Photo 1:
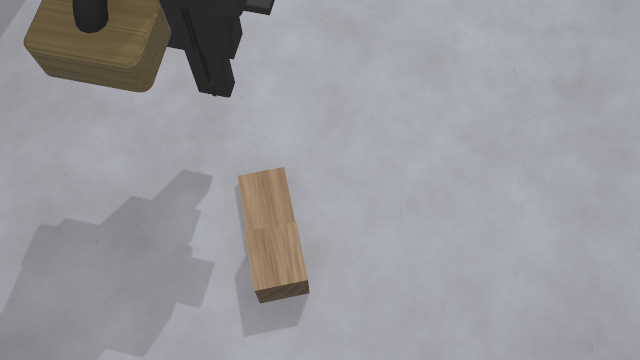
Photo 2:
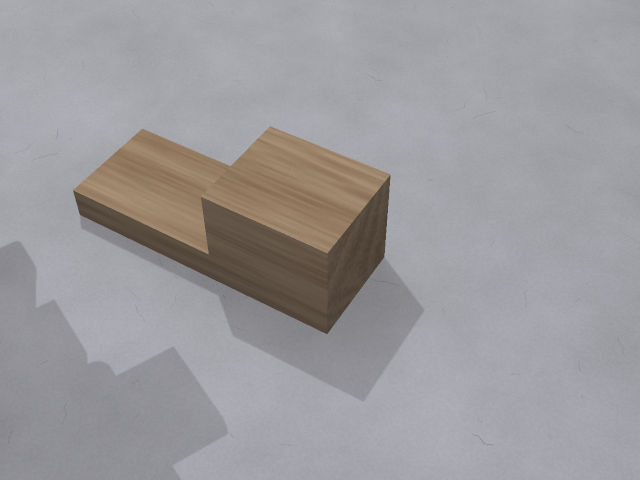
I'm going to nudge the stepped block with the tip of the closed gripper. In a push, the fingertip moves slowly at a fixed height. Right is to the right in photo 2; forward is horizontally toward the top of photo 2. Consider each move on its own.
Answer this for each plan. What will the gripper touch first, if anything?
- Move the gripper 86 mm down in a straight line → The table
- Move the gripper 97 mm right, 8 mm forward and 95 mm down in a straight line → The stepped block
